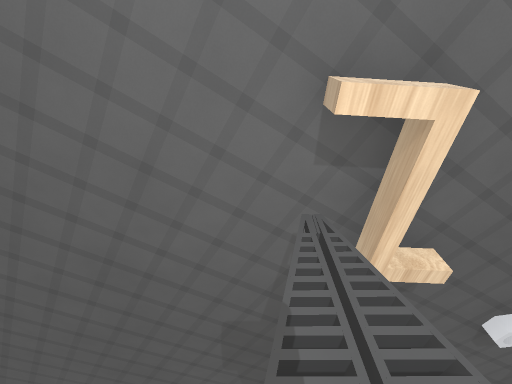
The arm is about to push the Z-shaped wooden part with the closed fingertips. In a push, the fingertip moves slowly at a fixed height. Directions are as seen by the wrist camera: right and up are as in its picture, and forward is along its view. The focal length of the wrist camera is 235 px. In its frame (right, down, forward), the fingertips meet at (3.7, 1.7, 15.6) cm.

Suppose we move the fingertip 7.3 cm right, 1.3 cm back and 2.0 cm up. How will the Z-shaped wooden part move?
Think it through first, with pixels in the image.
The push goes from (311, 217) to (435, 186).
In the image, it goes mostly right.
The center of mass is at (396, 198). Projected to the push's height, it's at (402, 205).
The push's line passes above the center of mass.
Pushing right, above the center of mass, turns it clockwise.
Answer: It slides, and turns clockwise by about 15° (seen from above).
